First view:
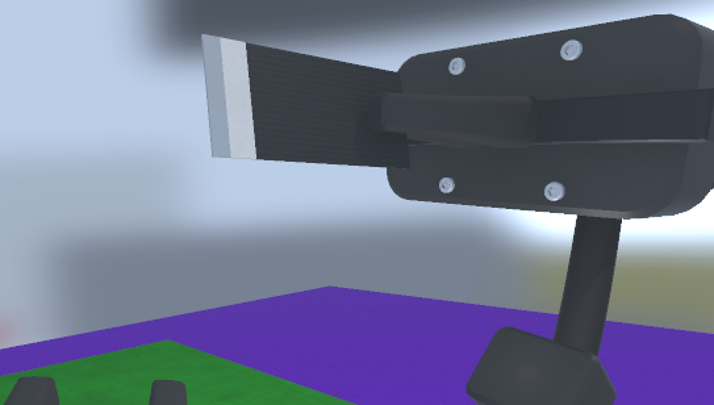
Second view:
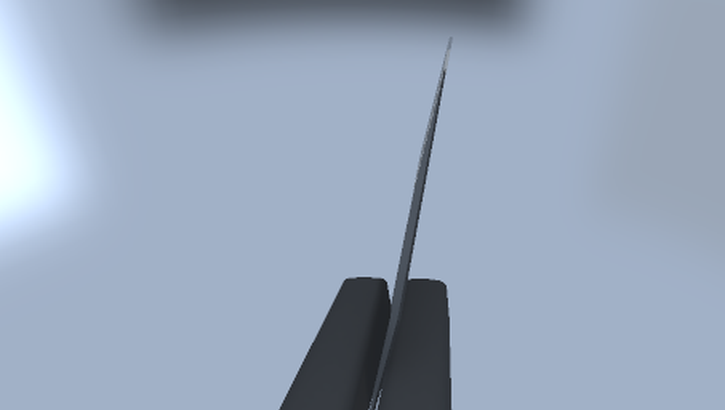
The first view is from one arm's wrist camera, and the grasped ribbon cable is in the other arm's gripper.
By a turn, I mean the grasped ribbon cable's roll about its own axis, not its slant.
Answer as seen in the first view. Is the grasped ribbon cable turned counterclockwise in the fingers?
Yes
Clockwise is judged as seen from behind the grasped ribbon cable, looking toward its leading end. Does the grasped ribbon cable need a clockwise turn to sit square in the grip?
No
